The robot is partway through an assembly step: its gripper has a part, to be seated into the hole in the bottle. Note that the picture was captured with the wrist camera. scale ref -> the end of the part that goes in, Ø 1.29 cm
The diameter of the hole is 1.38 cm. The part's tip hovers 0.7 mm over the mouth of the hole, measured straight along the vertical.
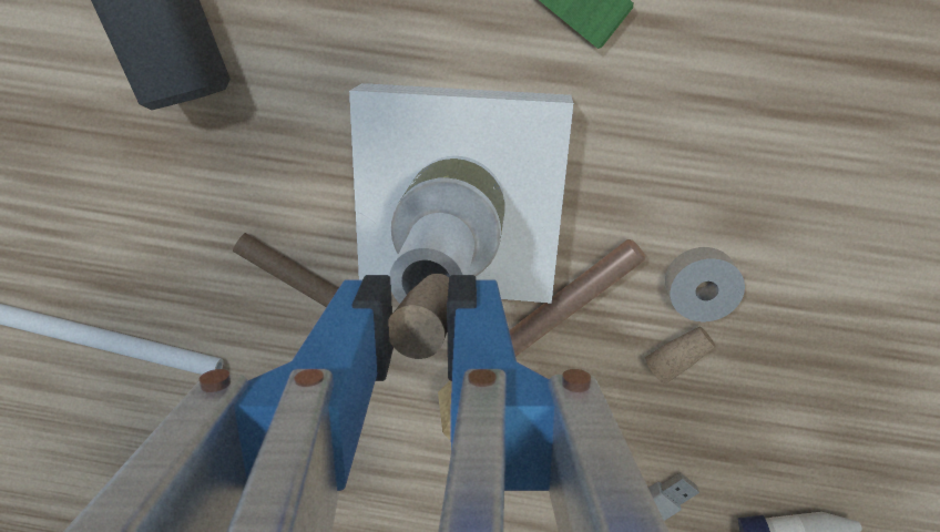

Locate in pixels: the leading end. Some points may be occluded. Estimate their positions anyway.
(438, 290)

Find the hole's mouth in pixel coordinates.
(426, 283)

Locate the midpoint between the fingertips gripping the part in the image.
(421, 311)

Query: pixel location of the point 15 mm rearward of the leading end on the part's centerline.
(425, 313)

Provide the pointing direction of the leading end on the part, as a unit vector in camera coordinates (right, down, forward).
[0.16, -0.34, 0.93]

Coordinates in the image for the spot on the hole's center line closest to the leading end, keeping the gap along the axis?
(426, 284)

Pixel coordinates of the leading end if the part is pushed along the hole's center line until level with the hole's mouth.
(438, 289)

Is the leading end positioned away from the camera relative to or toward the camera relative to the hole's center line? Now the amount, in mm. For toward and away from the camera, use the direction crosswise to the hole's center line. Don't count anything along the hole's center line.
Away, 0.6 mm

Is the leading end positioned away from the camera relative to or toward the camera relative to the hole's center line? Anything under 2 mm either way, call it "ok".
ok

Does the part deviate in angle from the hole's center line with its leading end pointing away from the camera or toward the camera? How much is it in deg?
Away, 4°

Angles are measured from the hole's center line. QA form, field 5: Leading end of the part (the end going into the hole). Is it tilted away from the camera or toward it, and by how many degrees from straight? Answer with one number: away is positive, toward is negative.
4°

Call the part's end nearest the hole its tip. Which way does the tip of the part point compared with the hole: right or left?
Right

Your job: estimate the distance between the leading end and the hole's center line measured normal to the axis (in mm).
3.7 mm
